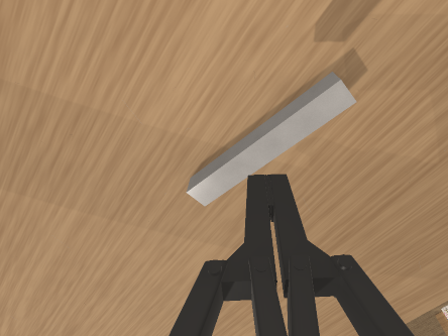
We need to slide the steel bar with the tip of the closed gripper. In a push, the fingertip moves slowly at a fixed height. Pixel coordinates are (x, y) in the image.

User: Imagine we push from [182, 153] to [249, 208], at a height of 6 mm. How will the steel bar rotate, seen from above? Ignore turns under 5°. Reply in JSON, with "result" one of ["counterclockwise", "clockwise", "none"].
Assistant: {"result": "counterclockwise"}
